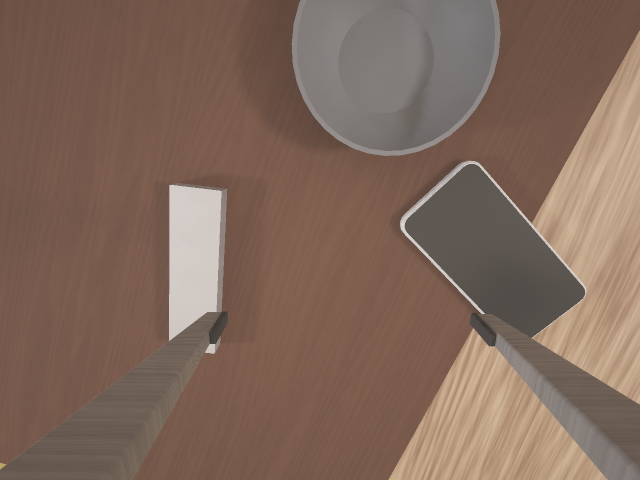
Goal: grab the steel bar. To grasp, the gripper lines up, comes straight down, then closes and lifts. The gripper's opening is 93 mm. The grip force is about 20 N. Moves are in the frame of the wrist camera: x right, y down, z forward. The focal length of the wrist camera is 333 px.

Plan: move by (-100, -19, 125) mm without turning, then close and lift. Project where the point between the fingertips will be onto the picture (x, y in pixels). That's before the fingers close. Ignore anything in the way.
(202, 254)

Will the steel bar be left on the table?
No.
